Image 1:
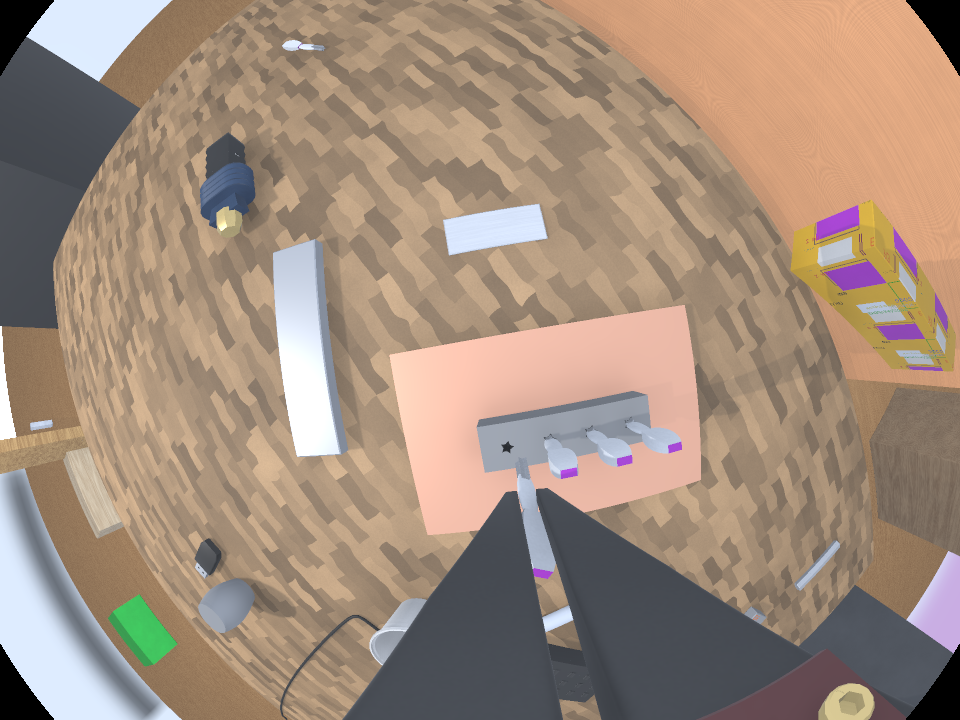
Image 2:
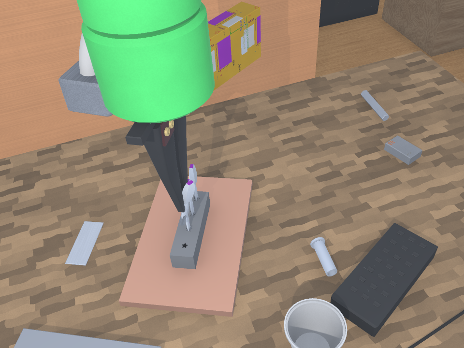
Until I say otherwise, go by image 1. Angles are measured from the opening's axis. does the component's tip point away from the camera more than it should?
no

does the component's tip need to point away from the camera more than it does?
yes

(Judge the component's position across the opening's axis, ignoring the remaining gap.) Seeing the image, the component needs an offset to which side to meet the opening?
The left

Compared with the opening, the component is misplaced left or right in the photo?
Right

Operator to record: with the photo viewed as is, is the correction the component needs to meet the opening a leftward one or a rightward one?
Leftward
